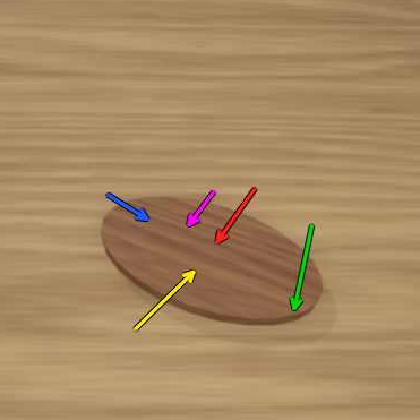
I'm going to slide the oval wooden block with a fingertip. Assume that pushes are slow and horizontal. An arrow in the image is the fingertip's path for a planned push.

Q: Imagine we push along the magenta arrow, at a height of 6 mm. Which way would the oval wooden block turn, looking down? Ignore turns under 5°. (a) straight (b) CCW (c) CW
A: b
